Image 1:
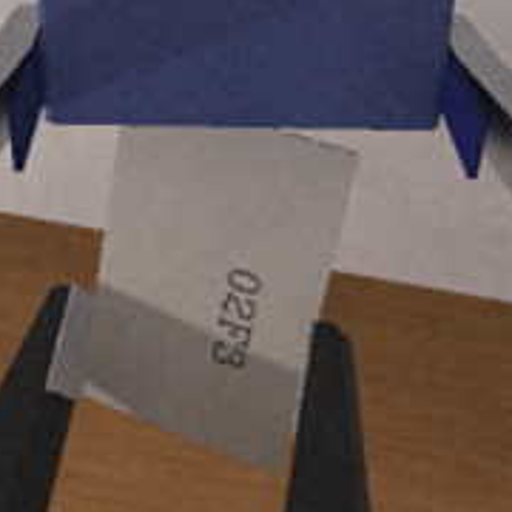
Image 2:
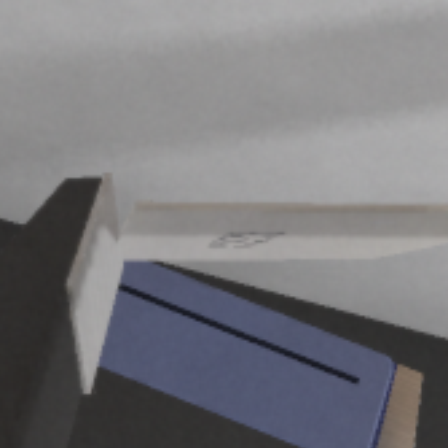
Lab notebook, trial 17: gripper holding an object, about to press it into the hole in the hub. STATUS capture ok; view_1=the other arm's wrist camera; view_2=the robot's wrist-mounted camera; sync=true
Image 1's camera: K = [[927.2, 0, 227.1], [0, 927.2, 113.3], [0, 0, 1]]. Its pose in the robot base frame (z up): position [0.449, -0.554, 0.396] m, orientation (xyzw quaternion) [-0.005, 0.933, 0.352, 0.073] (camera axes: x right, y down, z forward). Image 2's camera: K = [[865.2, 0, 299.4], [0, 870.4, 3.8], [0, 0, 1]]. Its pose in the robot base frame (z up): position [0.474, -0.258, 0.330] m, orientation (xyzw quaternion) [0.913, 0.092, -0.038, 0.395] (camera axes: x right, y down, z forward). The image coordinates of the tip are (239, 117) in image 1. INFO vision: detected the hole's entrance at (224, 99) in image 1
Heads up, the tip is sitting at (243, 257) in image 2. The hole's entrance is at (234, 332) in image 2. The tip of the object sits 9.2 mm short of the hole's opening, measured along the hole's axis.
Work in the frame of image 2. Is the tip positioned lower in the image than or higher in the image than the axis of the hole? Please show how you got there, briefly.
Tip at (243, 257), hole at (234, 332)
Gap along the axis ≈ 9.2 mm
Pushed straight in, it lands at (241, 263)
Its miss has a component of 69.2 px up in the image
Scale that way ≈ 5.06 px/mm
Offset = 69.2 / 5.06 = 13.7 mm
Final answer: higher
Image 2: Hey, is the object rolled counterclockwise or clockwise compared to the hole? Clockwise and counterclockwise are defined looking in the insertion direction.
counterclockwise
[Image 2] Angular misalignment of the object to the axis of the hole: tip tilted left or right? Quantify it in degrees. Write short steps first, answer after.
Tip at (243, 257)
50 mm back along its center line: (302, 236)
If it were straight, that would be at (257, 215)
The difference has a component of 45.7 px right
At about 6.66 px/mm, that's 45.7 / 6.66 = 6.9 mm
Its rear end leans asin(6.9 / 50) = 8° that way, so its tip points left
Final answer: 8° left
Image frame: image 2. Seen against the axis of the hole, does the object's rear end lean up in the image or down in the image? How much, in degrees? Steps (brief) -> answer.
Tip at (243, 257)
50 mm back along its center line: (302, 236)
If it were straight, that would be at (257, 215)
The difference has a component of 18.7 px down in the image
At about 6.85 px/mm, that's 18.7 / 6.85 = 2.7 mm
Its rear end leans asin(2.7 / 50) = 3° that way, so its tip points up in the image
Final answer: 3° down
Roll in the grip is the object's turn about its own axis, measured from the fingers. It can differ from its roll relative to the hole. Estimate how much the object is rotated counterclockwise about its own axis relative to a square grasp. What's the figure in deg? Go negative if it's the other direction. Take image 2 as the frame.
-1
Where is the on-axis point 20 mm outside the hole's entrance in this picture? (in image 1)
(221, 189)
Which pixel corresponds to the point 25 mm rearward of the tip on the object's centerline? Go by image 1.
(219, 218)
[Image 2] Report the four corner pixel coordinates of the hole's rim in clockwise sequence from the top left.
(118, 282), (355, 376), (353, 383), (116, 288)
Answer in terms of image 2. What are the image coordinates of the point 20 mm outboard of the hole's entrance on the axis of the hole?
(238, 327)
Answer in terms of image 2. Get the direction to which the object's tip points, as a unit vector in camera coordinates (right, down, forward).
[-0.24, 0.33, 0.91]
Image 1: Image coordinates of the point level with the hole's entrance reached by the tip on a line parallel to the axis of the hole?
(240, 76)
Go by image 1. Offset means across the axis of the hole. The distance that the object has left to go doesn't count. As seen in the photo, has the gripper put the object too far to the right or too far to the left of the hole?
It has put it too far to the right.
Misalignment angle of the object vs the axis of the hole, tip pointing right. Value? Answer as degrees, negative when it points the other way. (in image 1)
8
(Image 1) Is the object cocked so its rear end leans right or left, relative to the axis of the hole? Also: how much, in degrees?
8° left
